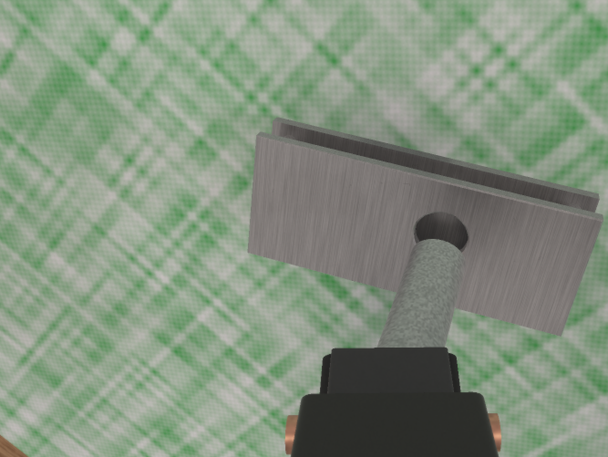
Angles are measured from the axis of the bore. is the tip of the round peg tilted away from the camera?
no
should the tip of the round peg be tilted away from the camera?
yes
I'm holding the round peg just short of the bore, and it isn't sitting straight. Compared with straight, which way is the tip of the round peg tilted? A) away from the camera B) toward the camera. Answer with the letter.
B
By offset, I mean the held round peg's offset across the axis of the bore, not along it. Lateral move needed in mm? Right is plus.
-0.9 mm
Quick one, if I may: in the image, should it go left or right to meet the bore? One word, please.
left
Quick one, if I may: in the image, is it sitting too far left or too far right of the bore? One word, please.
right
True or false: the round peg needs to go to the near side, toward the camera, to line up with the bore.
False
